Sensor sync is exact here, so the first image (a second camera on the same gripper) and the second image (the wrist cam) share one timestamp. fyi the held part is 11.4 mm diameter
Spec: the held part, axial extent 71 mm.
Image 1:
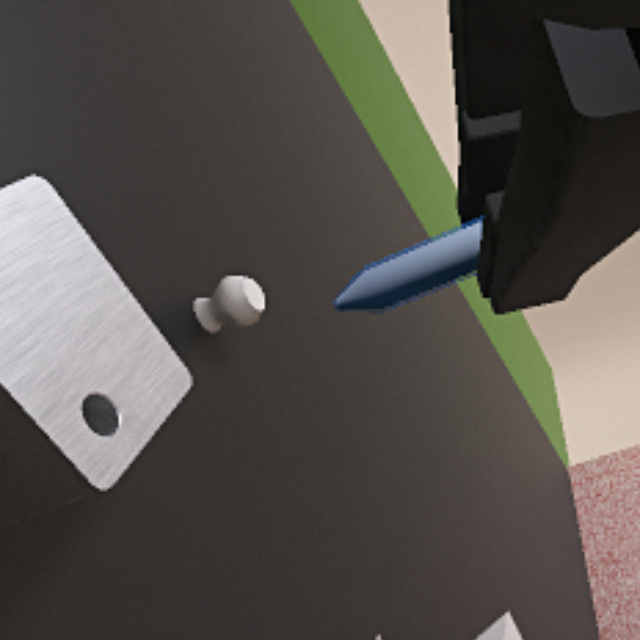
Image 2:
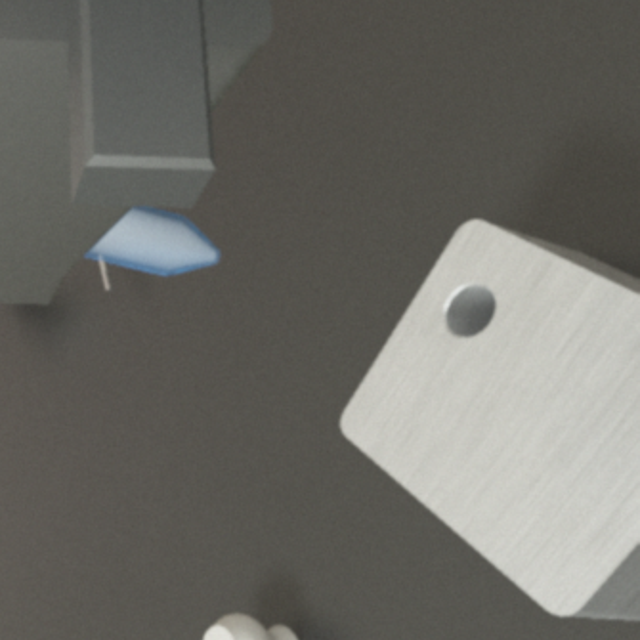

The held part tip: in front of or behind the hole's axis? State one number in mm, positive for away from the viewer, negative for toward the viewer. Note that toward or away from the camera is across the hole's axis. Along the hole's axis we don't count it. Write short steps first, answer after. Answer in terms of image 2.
Image 2: leading end at [215, 256], hole at [468, 310]
Image 1: leading end at [336, 305], hole at [102, 414]
Let g be the gap along the axis, d the offset away from image 2's camera, and s the offset downward in image 2
s ≈ 2.2 mm
In image 2 it looks 44.3 mm out along the axis: 0.62 g + 0.79 d - 0.01 s = 44.3
In image 1 it looks -2.8 mm across the axis (down is positive): 0.86 d - 0.52 s = -2.8
Solving: g = 73.9 mm, d = -1.9 mm
Final answer: -1.9
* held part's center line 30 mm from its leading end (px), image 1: [449, 258]
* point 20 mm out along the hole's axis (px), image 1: [160, 390]
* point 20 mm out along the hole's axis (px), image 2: [407, 294]
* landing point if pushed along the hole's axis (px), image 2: [472, 321]
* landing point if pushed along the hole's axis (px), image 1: [99, 404]
